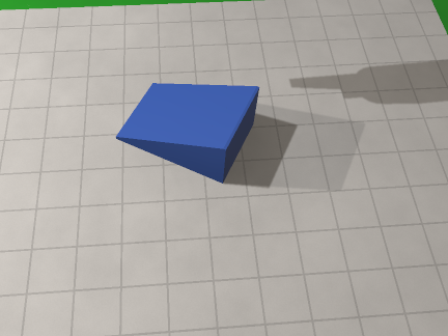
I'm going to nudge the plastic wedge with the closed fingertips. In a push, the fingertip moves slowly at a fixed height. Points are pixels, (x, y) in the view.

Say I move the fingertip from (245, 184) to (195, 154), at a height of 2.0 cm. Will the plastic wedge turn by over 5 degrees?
Yes
